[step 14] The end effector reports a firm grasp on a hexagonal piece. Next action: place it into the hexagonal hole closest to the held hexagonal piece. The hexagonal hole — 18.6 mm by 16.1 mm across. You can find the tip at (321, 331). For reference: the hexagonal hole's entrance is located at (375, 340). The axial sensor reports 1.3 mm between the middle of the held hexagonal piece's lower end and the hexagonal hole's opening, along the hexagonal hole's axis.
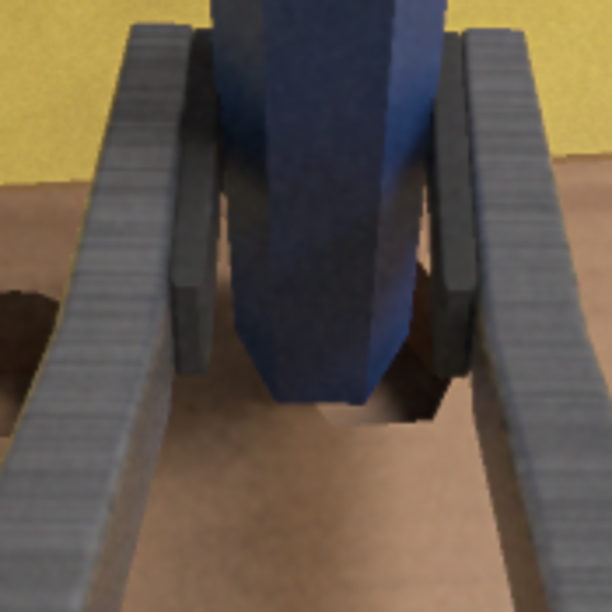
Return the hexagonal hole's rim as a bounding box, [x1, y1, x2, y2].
[282, 258, 469, 426]
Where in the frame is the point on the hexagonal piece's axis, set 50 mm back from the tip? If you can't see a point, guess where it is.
(327, 50)
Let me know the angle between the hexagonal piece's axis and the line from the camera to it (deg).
22.9 degrees
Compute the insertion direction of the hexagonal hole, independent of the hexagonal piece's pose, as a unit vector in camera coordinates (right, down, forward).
[-0.03, 0.56, 0.83]
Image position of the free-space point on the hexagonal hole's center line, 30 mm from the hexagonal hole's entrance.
(388, 200)
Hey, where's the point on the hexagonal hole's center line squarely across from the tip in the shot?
(376, 335)
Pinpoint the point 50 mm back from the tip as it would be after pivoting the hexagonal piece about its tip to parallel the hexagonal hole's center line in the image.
(327, 64)
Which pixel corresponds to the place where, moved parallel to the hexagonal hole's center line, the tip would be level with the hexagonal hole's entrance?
(321, 337)
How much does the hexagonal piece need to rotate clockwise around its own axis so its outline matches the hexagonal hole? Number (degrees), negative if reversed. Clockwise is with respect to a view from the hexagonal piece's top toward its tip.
-4.3
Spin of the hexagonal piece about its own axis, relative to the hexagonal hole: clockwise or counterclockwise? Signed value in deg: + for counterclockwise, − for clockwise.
-4.3
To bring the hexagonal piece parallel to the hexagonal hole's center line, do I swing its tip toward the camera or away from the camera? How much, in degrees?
away, 1.3 degrees
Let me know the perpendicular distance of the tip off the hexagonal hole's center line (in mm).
5.1 mm
